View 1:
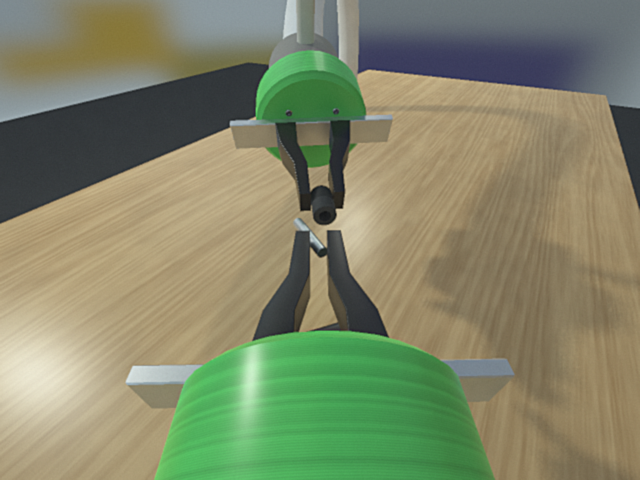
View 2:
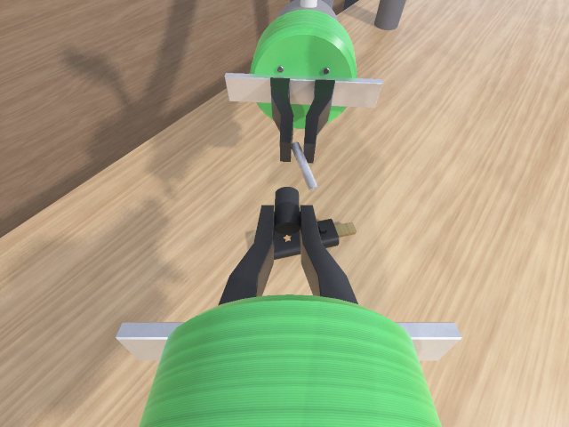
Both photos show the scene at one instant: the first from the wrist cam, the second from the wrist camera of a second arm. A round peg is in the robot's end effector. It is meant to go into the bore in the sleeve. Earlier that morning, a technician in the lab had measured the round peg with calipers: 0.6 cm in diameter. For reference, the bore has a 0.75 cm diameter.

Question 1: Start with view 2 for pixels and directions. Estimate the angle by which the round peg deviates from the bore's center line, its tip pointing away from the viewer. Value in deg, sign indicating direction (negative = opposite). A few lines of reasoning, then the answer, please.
Tip at (313,189)
30 mm back along its center line: (297,150)
If it were straight, that would be at (310,152)
The difference has a component of 5.3 px toward the viewer
At about 1.09 px/mm, that's 5.3 / 1.09 = 4.9 mm
Its back end leans asin(4.9 / 30) = 9° that way, so its tip points away from the viewer
So: 9
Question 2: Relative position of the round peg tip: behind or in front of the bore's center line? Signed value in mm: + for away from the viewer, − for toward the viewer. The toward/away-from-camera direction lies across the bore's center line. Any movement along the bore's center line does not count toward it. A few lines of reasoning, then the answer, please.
View 2: tip at (313,189), bore at (286,193)
View 1: tip at (297,222), bore at (325,216)
Let g be the gap along the axis, d the offset away from view 2's camera, and s the offset to the right in view 2
s ≈ 16.1 mm
In view 2 it looks 2.5 mm out along the axis: 0.81 g - 0.58 d + 0.04 s = 2.5
In view 1 it looks 0.4 mm out along the axis: 0.59 g + 0.78 d - 0.19 s = 0.4
Solving: g = 3.5 mm, d = 1.8 mm
So: 1.8
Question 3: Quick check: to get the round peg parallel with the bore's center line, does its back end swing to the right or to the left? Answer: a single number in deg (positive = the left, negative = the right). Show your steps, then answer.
Tip at (313,189)
30 mm back along its center line: (297,150)
If it were straight, that would be at (310,152)
The difference has a component of 13.8 px to the left
At about 1.52 px/mm, that's 13.8 / 1.52 = 9.1 mm
Its back end leans asin(9.1 / 30) = 18° that way, so its tip points to the right
So: -18
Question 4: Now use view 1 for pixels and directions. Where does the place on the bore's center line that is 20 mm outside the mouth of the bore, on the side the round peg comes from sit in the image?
(329,237)
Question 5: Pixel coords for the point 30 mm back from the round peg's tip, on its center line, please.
(318,248)
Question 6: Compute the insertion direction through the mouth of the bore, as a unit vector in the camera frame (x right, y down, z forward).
[-0.10, -0.64, 0.76]
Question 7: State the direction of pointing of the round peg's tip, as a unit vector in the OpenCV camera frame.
[-0.41, -0.48, 0.78]
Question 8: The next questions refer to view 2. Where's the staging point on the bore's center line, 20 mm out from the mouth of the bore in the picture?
(286,168)
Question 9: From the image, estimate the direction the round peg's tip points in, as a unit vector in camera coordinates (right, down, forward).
[0.31, 0.87, -0.37]
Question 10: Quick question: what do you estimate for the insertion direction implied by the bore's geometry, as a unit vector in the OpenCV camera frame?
[0.00, 0.85, -0.52]
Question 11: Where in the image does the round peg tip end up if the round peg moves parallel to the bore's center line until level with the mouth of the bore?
(313,193)
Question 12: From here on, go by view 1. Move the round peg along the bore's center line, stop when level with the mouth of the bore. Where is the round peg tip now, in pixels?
(297,218)
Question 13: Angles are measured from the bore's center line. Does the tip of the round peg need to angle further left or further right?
Further right
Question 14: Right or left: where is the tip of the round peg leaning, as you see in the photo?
left
